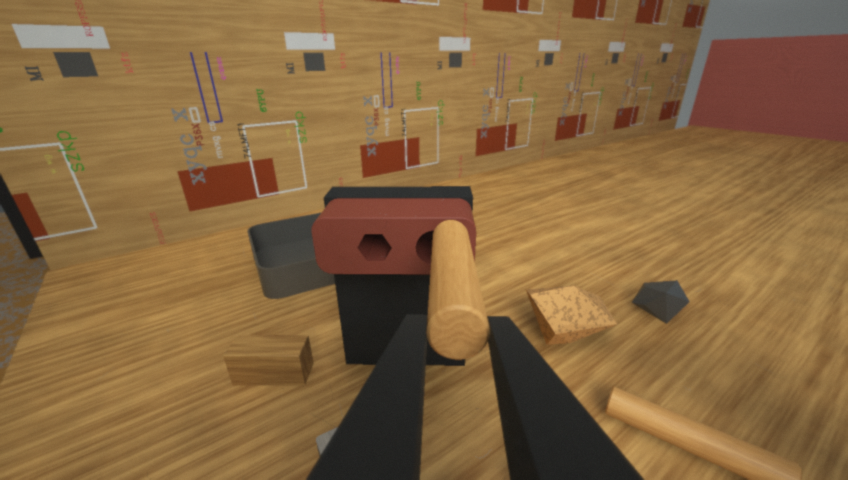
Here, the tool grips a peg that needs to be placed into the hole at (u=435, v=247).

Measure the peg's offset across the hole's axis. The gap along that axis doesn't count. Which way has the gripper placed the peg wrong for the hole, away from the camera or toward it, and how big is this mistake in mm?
Toward the camera, 12.1 mm.

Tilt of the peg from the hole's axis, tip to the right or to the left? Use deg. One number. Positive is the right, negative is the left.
1

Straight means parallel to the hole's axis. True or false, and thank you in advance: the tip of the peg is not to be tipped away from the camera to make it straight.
True

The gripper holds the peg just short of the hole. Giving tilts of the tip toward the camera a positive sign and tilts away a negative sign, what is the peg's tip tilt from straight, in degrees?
-7°

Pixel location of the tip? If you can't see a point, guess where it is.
[450, 236]

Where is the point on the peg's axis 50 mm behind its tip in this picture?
[453, 270]

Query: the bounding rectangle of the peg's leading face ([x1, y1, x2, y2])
[435, 221, 466, 251]

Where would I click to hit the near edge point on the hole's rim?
[434, 230]

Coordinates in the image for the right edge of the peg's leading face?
[466, 235]

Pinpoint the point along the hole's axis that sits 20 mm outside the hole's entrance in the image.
[434, 263]

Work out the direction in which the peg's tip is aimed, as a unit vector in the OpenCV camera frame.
[0.04, -0.32, 0.95]

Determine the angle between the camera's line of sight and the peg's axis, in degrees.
18°

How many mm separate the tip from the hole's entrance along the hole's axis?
9.8 mm

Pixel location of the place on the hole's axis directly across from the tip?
[434, 255]

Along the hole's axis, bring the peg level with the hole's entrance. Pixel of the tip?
[450, 229]

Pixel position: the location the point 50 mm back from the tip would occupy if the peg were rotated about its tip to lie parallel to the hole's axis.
[454, 282]

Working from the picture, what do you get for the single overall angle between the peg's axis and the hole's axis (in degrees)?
7°
